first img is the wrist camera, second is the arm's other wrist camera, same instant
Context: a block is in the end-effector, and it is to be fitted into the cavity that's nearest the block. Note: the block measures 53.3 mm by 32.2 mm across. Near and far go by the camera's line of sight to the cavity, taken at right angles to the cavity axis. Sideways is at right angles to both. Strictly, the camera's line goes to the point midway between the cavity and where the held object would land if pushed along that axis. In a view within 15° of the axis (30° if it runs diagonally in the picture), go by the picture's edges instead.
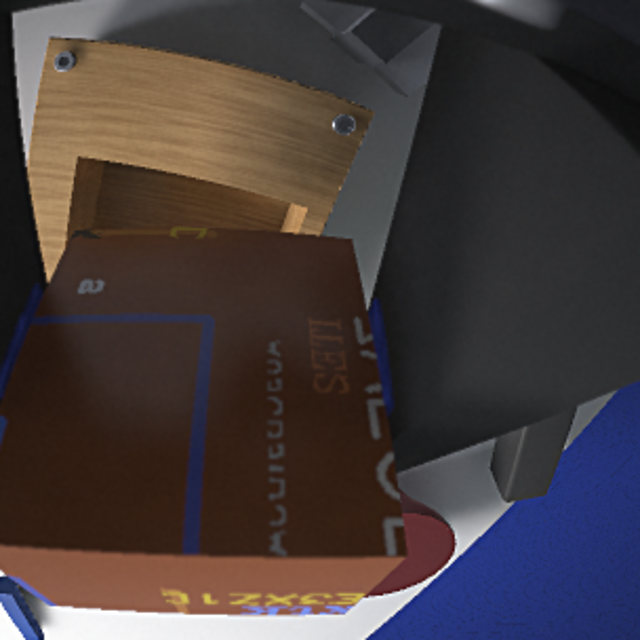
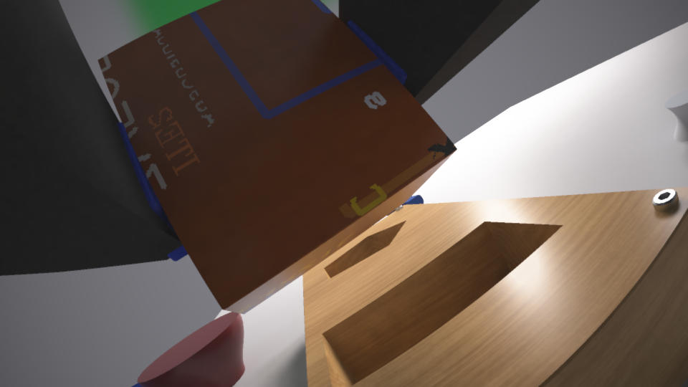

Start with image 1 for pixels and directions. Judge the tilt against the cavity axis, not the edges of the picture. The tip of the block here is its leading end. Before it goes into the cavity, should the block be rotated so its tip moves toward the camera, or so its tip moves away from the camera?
It should be rotated so its tip moves away from the camera.
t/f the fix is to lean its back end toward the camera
true
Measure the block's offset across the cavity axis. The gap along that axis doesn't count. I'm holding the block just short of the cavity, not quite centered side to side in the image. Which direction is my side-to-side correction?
Leftward.
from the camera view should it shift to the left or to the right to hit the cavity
to the left
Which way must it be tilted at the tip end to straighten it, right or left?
right
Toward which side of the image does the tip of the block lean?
Left
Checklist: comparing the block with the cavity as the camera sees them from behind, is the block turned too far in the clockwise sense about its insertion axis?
No
